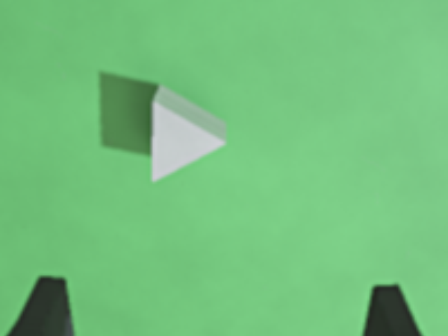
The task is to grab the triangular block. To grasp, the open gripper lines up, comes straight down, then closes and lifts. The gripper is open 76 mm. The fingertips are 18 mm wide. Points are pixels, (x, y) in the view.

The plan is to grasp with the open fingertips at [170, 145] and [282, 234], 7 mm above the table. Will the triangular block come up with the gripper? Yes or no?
No
